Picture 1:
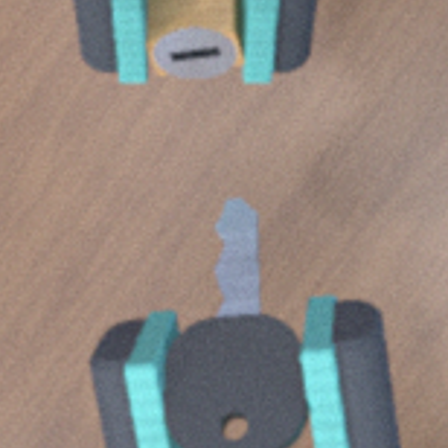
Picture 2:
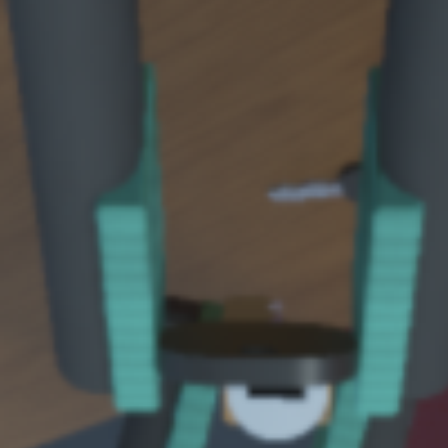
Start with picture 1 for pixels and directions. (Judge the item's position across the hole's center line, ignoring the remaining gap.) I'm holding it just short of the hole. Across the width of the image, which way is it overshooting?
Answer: To the right.

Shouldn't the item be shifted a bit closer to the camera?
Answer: Yes

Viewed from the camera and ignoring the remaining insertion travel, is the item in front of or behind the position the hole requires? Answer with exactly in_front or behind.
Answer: behind

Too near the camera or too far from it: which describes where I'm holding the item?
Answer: Too far from it.
